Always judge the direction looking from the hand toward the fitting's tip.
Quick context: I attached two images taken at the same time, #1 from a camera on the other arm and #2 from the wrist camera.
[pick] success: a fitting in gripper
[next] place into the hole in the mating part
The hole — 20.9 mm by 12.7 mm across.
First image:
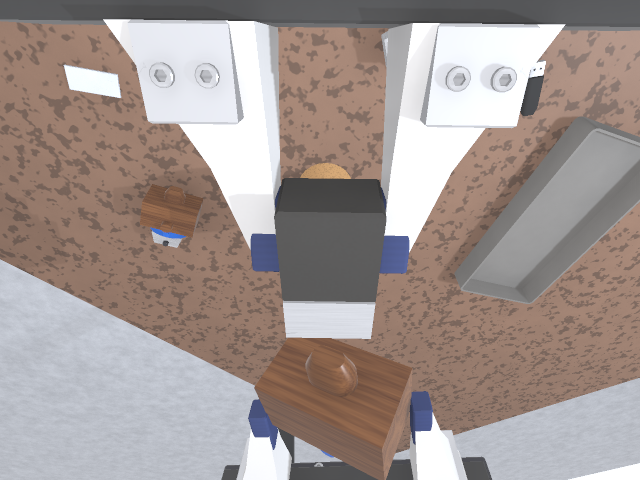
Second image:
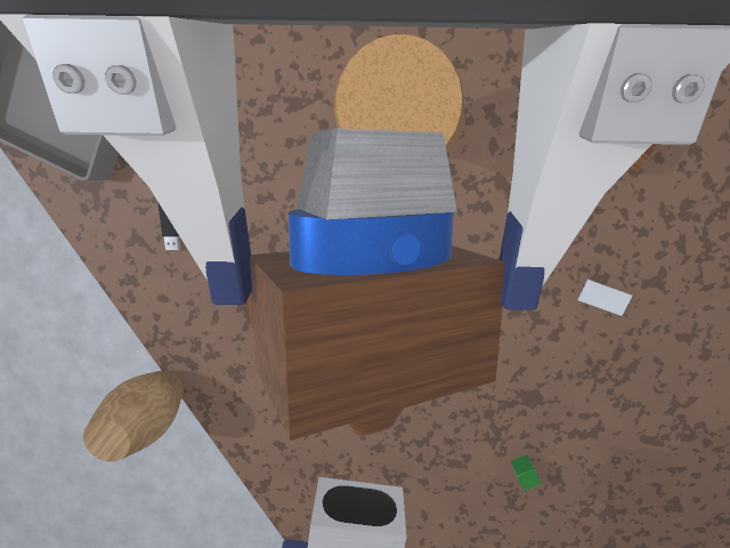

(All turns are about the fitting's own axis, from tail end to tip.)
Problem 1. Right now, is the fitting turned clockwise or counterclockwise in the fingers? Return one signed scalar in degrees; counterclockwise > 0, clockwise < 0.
27
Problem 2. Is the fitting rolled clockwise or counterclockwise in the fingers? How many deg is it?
counterclockwise, 27°
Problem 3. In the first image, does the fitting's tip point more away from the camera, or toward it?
toward
